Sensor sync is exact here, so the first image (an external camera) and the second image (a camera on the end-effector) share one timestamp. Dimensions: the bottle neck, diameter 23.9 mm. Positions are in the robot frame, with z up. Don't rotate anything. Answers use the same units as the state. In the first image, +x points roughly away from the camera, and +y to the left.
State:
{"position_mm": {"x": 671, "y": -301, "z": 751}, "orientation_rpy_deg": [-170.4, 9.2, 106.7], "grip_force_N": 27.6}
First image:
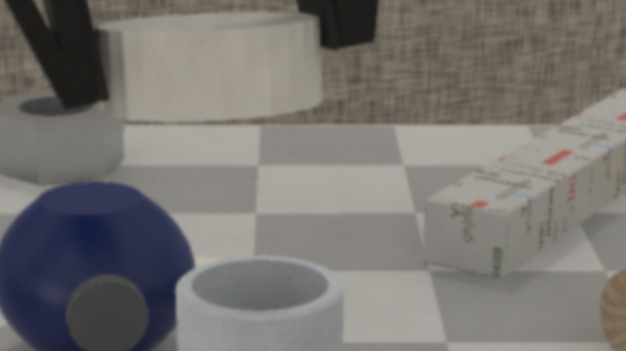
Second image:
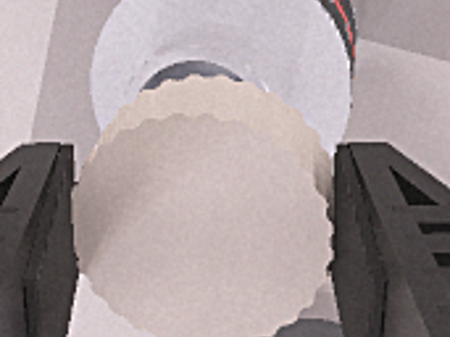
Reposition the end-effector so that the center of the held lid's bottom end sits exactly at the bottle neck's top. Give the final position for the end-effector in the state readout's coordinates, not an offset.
{"x": 673, "y": -307, "z": 725}
